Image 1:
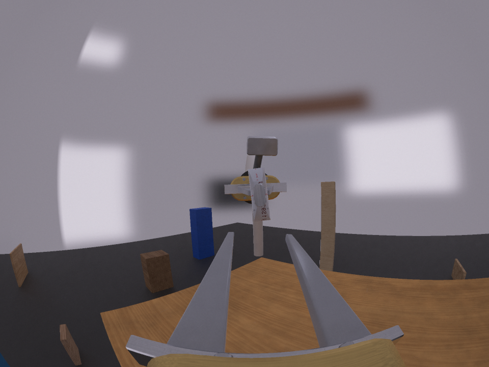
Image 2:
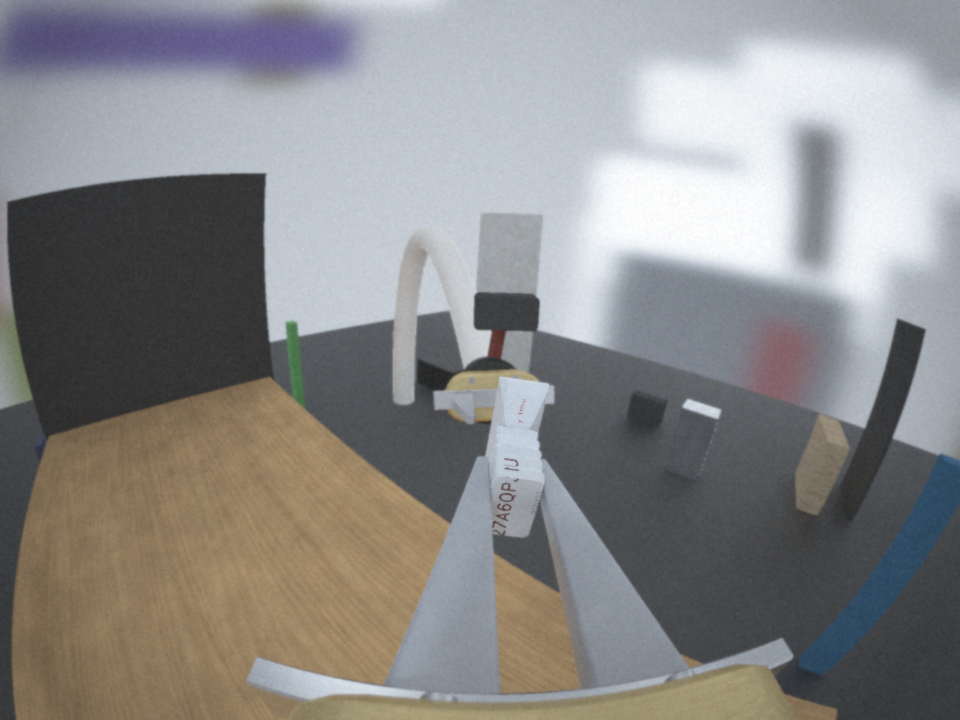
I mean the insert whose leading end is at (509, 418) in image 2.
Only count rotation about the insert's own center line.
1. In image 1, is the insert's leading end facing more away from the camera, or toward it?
Toward
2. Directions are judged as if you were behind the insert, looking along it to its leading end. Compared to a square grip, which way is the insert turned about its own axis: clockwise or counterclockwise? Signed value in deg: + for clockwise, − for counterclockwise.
5
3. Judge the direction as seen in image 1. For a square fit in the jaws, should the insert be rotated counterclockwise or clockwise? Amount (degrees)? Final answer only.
Clockwise, 5°
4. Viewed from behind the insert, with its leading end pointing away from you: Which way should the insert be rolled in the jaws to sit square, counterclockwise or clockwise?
Counterclockwise
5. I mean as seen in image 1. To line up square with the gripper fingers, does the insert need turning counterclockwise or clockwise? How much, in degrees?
Clockwise, 5°
